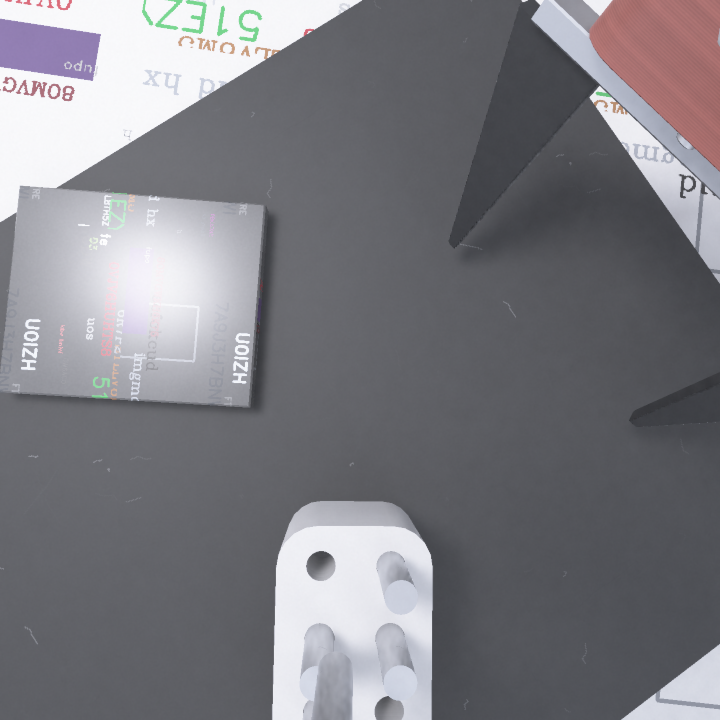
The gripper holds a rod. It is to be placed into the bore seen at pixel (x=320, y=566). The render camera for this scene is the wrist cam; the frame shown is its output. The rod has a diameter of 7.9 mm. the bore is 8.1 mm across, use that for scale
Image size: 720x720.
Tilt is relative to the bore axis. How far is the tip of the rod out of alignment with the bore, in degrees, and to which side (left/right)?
2 degrees, right
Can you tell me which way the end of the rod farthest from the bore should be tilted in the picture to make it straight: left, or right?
Right
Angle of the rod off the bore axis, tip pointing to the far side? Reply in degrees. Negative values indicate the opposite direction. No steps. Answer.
0
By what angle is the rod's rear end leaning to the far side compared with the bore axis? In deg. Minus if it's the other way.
0
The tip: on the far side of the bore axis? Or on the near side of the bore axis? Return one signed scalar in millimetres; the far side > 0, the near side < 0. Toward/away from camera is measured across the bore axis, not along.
15.4
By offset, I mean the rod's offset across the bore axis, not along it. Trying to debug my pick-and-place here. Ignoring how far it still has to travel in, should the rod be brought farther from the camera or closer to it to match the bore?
Closer
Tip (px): (335, 669)
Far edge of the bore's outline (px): (320, 581)
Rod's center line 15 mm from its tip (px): (332, 707)
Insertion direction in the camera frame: [-0.05, 0.06, 1.00]
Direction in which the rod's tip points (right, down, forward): [-0.01, 0.06, 1.00]
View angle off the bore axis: 17°
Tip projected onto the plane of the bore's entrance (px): (335, 624)
